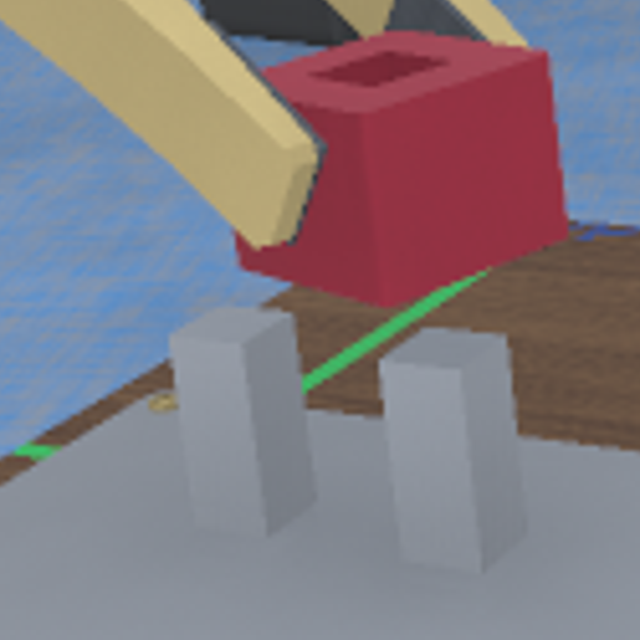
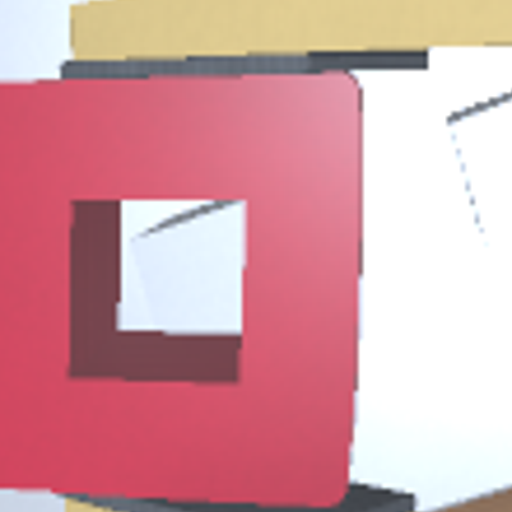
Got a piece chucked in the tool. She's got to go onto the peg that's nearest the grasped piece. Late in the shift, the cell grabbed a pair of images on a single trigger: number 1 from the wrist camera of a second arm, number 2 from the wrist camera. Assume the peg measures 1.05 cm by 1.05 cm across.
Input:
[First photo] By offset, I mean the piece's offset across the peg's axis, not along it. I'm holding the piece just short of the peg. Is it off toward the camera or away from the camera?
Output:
It's off toward the camera.
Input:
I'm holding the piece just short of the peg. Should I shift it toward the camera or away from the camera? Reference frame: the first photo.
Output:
I should shift it away from the camera.
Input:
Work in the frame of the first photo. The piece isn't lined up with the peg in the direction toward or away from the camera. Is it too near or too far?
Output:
Too near
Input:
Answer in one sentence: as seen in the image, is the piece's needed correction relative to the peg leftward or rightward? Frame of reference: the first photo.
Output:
Its needed correction is rightward.
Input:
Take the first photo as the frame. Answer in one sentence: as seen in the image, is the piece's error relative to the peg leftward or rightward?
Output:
Its error is leftward.
